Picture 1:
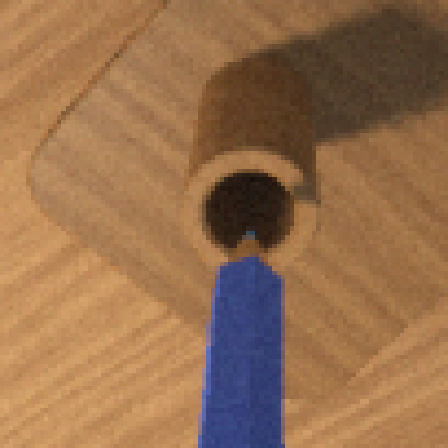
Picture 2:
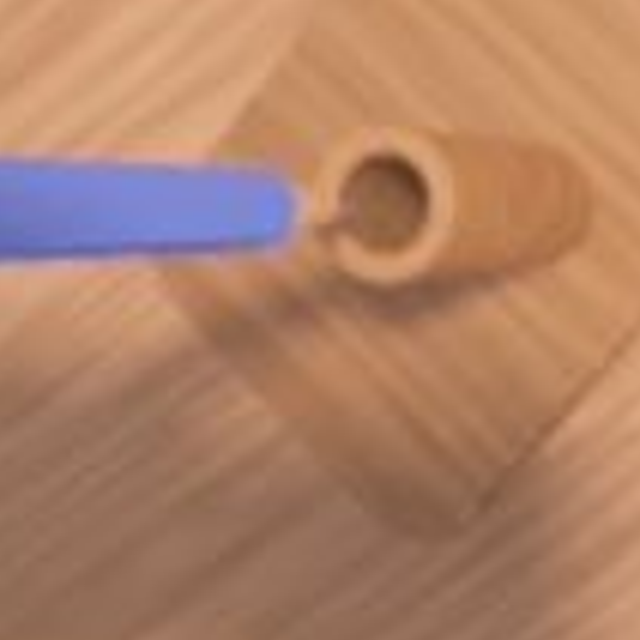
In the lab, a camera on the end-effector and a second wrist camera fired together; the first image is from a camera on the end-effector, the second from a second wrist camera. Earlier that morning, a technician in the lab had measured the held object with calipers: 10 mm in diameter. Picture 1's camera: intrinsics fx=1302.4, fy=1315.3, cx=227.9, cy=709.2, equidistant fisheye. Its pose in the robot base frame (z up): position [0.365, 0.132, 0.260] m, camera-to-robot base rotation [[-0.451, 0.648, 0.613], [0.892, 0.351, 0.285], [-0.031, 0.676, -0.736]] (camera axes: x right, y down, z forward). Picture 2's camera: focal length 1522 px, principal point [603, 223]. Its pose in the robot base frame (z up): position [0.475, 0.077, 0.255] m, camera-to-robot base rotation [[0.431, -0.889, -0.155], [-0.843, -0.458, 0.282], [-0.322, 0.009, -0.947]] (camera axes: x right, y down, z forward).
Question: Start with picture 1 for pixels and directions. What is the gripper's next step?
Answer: It's lined up and straight, so push it straight in.
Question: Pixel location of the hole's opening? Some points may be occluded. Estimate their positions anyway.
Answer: [250, 214]
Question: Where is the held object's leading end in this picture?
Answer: [249, 233]
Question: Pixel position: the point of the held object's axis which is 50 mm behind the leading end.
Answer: [242, 393]
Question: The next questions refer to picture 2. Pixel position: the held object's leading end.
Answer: [346, 209]
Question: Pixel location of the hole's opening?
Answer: [380, 203]
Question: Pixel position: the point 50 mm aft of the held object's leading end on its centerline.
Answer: [105, 210]
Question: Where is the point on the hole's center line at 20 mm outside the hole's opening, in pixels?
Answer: [306, 203]
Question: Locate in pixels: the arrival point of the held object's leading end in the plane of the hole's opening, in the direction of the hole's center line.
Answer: [380, 209]
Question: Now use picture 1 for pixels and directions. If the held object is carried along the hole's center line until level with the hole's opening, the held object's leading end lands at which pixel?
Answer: [250, 210]
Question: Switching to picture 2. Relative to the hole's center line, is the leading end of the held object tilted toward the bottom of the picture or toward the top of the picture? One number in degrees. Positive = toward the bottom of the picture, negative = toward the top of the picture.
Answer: 0
